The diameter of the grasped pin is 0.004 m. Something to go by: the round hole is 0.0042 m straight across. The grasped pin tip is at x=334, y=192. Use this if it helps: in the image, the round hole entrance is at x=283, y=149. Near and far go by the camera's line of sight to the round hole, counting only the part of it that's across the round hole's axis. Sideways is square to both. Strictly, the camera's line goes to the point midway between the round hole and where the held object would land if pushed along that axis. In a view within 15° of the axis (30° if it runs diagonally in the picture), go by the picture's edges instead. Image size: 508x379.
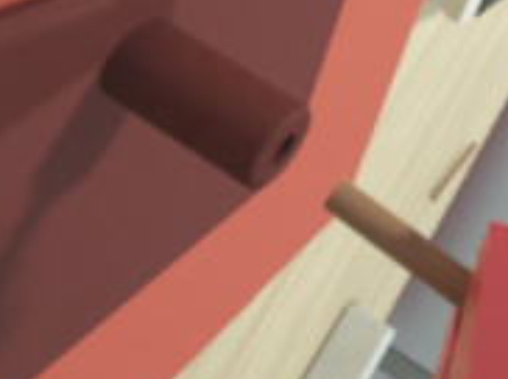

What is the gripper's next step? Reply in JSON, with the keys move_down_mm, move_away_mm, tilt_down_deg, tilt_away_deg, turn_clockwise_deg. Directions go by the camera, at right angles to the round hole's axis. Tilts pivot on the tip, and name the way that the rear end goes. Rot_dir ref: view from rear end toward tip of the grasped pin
{"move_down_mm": -1.0, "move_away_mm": 0.9, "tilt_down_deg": -4, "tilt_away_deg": -4, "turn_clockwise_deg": 0}

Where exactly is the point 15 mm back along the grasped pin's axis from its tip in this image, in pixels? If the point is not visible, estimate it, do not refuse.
x=439, y=270

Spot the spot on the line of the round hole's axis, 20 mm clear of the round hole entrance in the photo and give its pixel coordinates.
x=423, y=238

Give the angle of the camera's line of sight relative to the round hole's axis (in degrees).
71°

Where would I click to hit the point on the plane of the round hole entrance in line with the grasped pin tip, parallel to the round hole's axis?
x=276, y=156

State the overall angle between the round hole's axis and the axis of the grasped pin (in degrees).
6°
